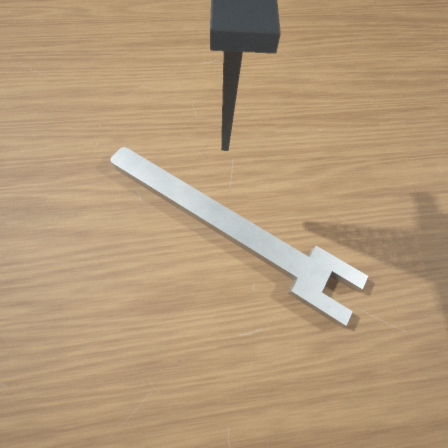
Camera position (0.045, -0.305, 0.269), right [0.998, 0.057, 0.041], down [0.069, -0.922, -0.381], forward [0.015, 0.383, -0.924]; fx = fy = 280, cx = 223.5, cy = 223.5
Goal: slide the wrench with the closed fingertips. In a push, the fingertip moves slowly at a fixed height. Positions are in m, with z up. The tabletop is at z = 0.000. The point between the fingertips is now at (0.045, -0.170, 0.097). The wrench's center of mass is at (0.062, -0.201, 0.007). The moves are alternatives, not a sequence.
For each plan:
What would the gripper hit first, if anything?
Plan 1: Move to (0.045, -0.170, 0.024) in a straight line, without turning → Nothing
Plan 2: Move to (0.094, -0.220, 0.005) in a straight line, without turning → The wrench
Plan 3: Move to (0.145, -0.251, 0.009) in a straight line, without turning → The wrench
